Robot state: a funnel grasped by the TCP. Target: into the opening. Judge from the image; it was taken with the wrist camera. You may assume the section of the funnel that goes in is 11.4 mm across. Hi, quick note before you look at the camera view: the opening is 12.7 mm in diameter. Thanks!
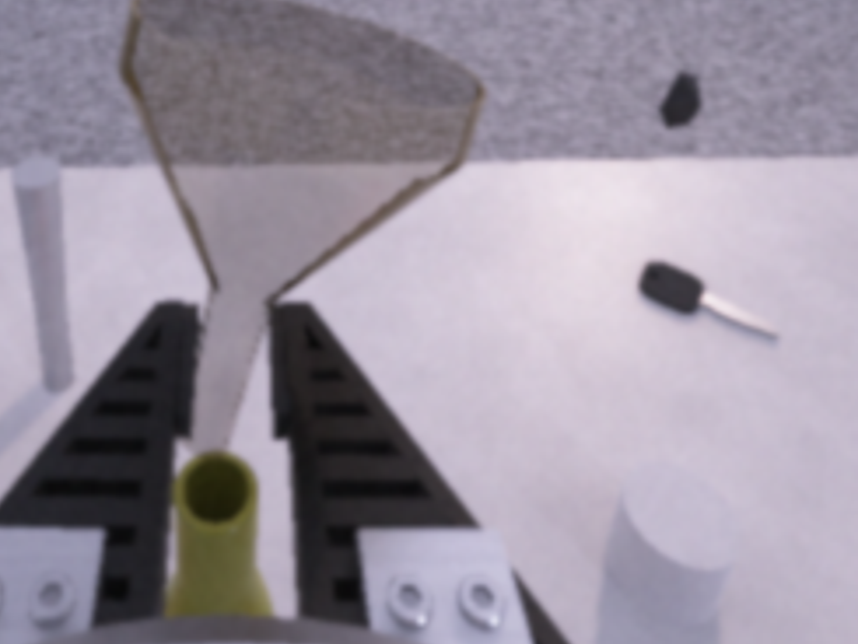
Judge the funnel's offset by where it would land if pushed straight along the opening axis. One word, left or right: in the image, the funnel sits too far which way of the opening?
left
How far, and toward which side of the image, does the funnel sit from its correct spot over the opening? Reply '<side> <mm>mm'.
left 2.1mm
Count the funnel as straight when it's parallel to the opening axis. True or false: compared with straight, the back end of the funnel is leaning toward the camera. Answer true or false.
false
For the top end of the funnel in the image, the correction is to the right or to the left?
left
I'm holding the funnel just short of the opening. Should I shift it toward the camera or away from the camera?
I should shift it away from the camera.
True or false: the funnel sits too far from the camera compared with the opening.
False
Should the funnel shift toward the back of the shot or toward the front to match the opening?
Toward the back
